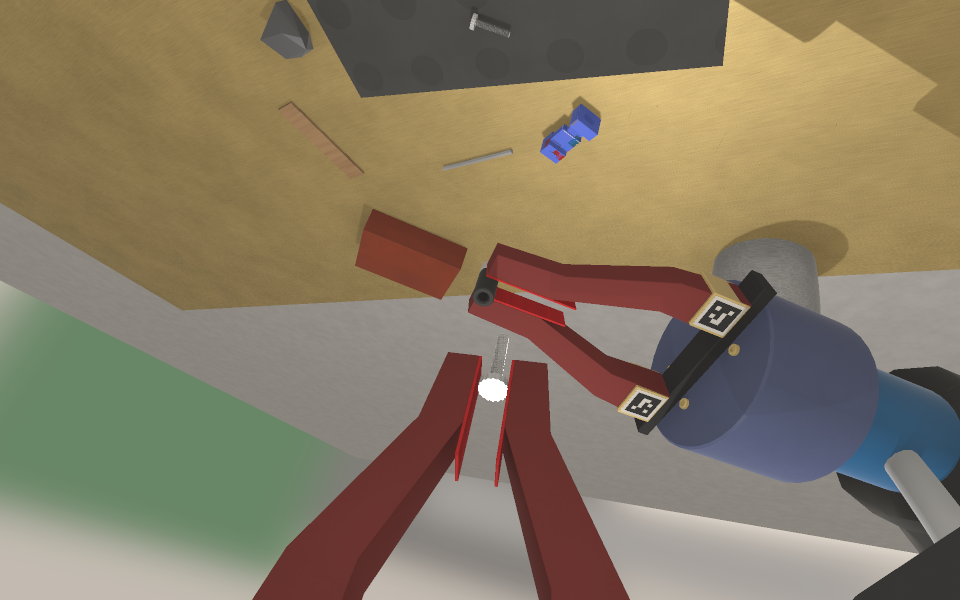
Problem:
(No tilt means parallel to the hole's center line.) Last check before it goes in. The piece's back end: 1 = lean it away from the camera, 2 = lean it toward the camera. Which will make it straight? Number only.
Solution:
2
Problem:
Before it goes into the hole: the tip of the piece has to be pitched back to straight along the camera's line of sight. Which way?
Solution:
Away from the lens
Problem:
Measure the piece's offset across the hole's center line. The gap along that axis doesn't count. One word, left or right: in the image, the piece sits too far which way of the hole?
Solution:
right
